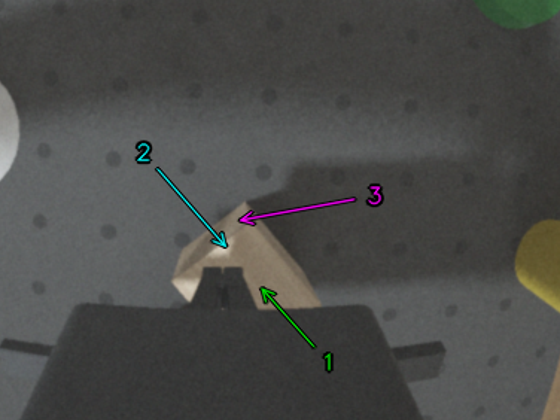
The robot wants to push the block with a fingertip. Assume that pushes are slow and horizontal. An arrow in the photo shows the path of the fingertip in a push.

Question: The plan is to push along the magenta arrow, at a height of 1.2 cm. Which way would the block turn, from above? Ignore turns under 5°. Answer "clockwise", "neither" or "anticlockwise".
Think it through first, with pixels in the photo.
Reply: The push goes from (354, 199) to (241, 220).
In the photo, it goes mostly left.
The center of mass is at (245, 276). Projected to the push's height, it's at (243, 267).
The push's line passes above the center of mass.
Pushing left, above the center of mass, turns it counterclockwise.
Answer: anticlockwise
